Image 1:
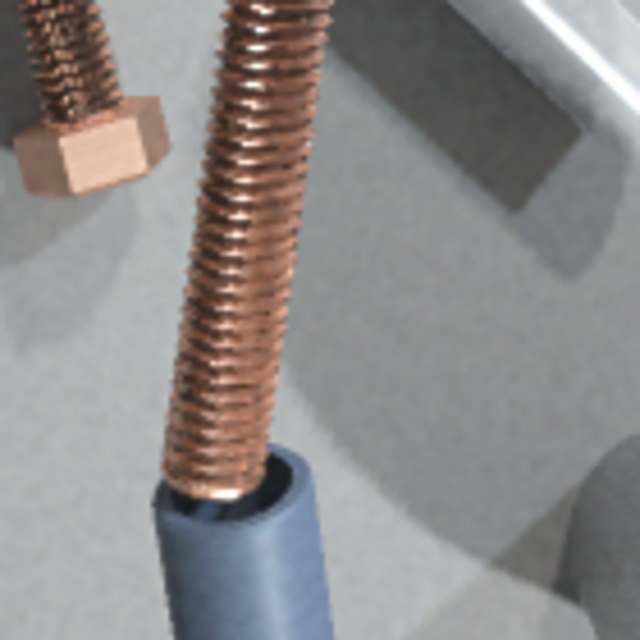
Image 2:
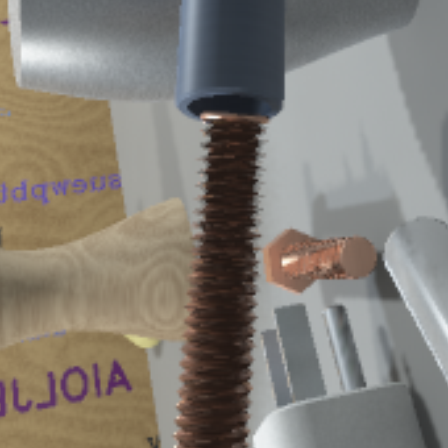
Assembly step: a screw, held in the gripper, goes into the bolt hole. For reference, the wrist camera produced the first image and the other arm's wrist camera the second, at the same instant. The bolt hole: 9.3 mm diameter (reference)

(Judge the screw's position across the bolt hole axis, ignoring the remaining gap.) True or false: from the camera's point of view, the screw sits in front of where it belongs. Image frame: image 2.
True
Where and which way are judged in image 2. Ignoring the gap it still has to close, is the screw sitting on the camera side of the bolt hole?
Yes
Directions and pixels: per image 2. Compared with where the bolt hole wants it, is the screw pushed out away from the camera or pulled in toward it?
Pulled in
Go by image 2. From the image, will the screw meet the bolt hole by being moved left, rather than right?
Yes
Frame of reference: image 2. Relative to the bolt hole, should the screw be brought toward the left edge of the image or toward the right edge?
It should be brought toward the left edge.
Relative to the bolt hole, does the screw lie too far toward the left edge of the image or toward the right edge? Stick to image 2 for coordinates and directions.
It lies too far toward the right edge.
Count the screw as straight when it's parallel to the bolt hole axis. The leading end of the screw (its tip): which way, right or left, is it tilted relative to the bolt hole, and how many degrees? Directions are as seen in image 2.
Right, 2°
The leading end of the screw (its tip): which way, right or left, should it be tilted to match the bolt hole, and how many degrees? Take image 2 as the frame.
Left, 2°
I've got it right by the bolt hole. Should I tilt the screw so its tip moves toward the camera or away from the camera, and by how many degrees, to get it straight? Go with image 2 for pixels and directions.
Tip away from the camera, 15°
